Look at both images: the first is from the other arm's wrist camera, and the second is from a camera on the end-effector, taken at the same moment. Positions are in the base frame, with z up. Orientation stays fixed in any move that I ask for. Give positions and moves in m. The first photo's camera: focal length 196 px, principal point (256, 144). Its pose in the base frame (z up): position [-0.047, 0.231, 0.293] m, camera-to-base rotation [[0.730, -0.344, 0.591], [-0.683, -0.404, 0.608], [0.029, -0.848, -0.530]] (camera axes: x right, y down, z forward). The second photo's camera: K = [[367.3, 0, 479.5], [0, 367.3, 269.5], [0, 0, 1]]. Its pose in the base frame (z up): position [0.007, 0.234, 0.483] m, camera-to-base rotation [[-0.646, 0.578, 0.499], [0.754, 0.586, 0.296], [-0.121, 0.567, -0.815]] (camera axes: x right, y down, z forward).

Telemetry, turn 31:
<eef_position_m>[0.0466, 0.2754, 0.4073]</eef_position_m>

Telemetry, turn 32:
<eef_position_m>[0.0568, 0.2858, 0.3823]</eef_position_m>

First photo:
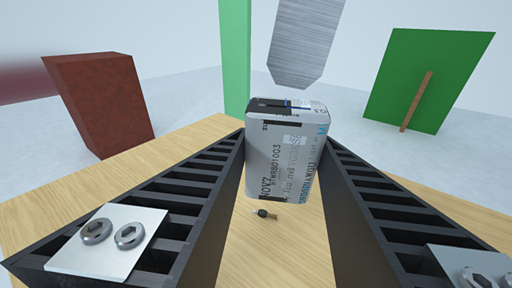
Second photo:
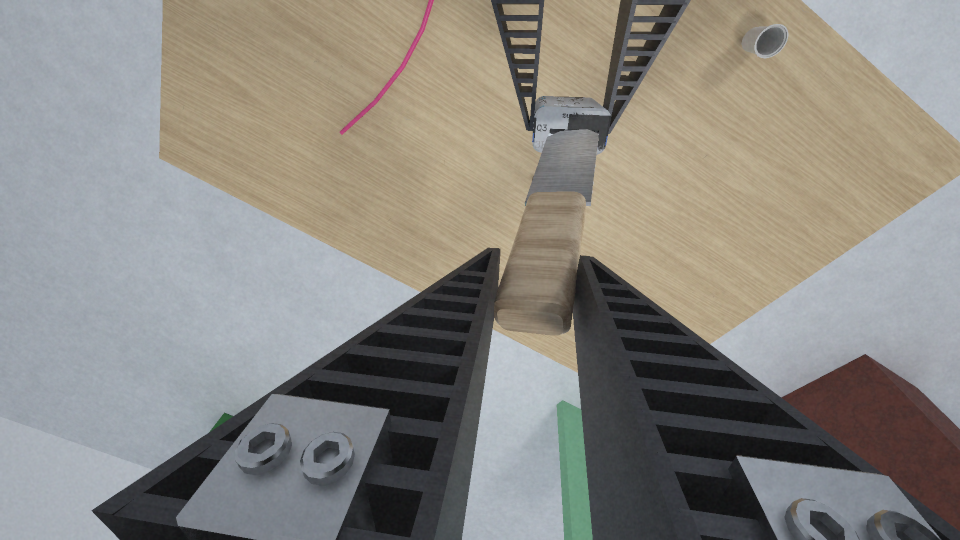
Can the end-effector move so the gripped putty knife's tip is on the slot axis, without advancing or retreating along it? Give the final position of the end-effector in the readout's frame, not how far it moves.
[0.0579, 0.2886, 0.3825]
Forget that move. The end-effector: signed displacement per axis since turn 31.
[0.0102, 0.0104, -0.0250]
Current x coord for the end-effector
0.0568
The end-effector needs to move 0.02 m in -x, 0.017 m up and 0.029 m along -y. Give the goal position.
[0.0368, 0.2568, 0.3993]
